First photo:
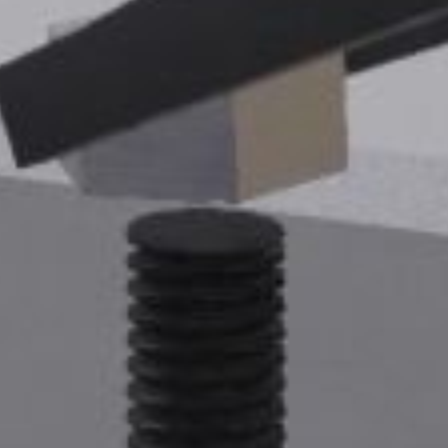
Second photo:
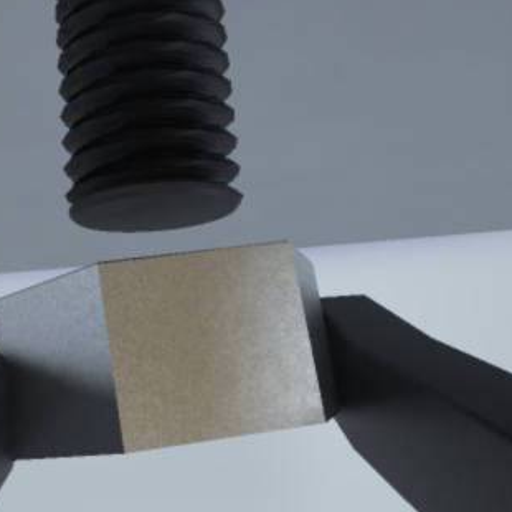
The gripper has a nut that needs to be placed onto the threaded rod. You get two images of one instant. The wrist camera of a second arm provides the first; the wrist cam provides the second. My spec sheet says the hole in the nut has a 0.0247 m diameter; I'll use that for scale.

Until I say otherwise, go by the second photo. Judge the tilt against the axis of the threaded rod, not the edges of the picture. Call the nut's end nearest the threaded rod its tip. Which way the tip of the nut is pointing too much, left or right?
It points too much to the left.
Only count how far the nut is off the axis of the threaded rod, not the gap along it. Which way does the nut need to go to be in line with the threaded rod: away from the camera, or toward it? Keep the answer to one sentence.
It needs to go toward the camera.
